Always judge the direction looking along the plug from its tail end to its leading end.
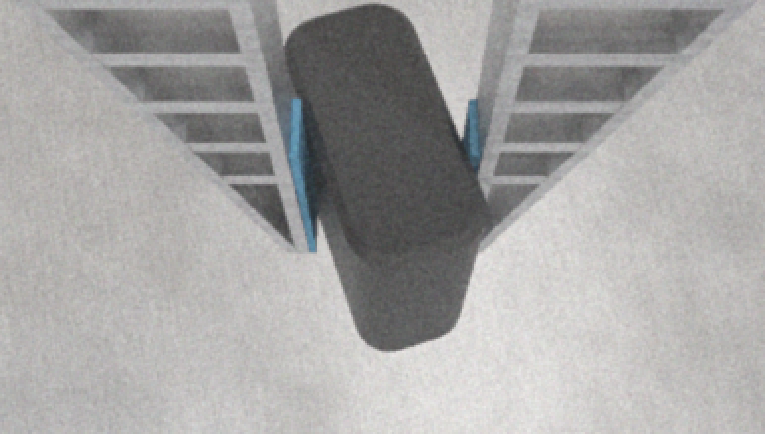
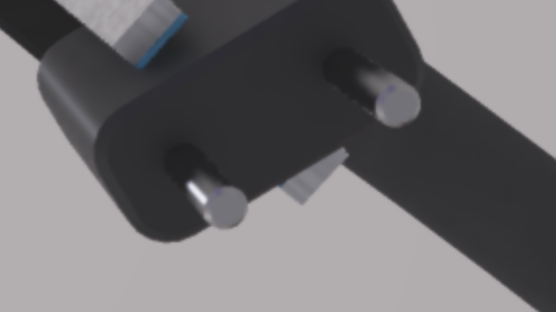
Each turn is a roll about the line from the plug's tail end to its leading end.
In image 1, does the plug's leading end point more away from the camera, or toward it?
Away

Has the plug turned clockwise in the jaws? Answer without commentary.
No

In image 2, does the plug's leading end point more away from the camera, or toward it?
Toward
